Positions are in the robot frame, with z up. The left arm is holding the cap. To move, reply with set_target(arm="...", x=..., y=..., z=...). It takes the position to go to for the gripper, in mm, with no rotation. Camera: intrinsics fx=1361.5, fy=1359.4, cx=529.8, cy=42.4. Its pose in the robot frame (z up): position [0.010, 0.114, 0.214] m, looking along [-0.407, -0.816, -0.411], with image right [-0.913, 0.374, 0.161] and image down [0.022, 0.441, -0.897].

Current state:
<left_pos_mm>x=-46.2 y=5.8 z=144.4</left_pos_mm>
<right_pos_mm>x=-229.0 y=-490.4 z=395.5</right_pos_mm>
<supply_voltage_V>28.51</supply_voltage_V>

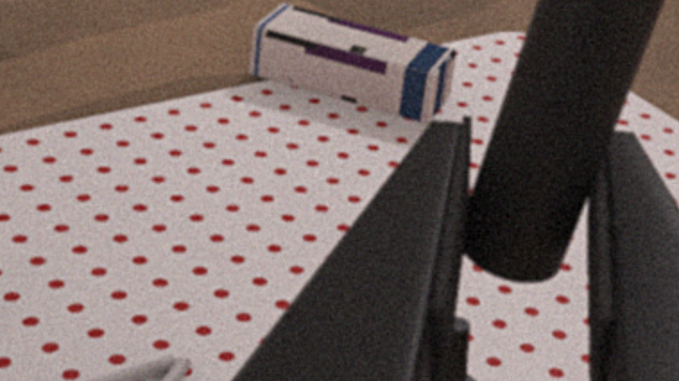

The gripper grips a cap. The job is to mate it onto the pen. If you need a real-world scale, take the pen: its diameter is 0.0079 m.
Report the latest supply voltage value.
28.51 V
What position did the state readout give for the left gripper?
x=-46.2 y=5.8 z=144.4
